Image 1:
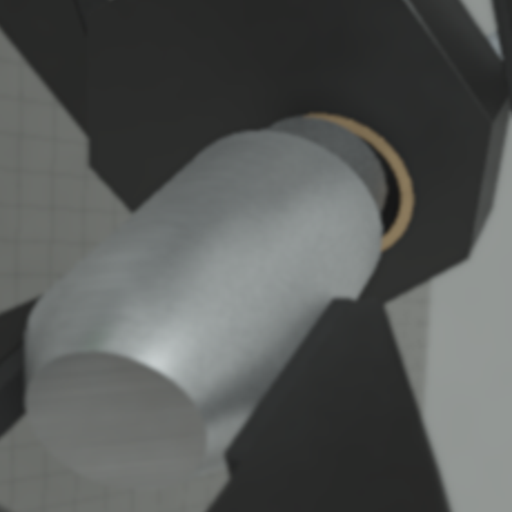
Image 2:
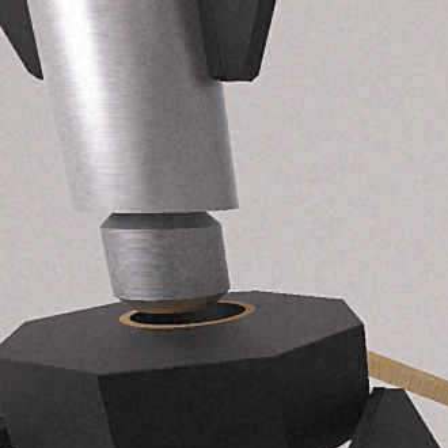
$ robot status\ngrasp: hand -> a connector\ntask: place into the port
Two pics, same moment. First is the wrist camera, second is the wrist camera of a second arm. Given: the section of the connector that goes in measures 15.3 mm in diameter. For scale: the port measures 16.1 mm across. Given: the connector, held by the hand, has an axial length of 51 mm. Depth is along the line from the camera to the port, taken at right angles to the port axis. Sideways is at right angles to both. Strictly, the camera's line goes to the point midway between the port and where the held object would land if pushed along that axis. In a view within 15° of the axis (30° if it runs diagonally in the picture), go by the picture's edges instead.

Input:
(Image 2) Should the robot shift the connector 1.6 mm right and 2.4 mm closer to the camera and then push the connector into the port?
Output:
No. That move goes the wrong way. Move the connector 1.6 mm right and 2.4 mm farther from the camera. Then guide it straight in.
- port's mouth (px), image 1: x=333, y=189
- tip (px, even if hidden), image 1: x=325, y=171
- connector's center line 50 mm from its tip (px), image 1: x=124, y=415
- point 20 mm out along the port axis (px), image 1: x=274, y=261
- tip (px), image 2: x=176, y=306
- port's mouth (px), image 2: x=189, y=313
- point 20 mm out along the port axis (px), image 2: x=165, y=175
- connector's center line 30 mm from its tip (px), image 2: x=138, y=83
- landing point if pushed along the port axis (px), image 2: x=178, y=317
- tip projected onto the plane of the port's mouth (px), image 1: x=329, y=166
